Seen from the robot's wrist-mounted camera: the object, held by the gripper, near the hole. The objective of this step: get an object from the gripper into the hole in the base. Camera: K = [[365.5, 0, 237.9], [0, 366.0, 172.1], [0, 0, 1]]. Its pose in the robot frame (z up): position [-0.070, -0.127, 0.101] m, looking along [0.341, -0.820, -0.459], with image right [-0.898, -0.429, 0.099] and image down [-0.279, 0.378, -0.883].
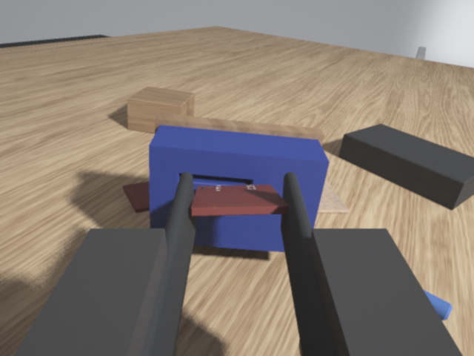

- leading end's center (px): [234, 188]
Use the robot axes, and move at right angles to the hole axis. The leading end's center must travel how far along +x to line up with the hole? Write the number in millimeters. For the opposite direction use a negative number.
5.9
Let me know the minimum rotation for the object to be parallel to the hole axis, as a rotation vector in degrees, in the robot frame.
[-18, -9, -1]
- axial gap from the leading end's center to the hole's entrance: 2.1 mm
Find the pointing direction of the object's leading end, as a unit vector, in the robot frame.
[0.43, -0.84, -0.34]
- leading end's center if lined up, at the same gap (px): [214, 183]
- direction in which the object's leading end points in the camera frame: [-0.06, -0.13, 0.99]
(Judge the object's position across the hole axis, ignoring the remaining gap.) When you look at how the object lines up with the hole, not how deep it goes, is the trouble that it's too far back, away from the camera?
Yes
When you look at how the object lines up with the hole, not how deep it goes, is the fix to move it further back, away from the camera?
No
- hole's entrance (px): [215, 180]
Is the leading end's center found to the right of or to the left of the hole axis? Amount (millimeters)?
right, 6.5 mm
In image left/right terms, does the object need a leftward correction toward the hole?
Yes
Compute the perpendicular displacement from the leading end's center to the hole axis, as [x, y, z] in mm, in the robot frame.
[5.9, 2.8, 1.0]
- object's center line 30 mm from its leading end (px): [239, 209]
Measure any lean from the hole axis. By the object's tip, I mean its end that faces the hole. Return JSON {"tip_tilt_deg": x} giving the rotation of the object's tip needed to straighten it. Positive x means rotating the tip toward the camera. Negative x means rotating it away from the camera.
{"tip_tilt_deg": 20}
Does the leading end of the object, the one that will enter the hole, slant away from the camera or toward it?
away
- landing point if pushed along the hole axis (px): [234, 185]
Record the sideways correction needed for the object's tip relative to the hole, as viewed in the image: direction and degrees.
Right, 2°
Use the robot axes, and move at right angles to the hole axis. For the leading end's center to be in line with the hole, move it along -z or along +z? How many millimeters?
+z, 1.0 mm
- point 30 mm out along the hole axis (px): [208, 236]
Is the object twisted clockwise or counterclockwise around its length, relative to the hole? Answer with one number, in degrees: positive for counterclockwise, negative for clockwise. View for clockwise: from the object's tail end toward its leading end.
6
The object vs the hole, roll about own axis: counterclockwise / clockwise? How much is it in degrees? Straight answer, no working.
counterclockwise, 6°
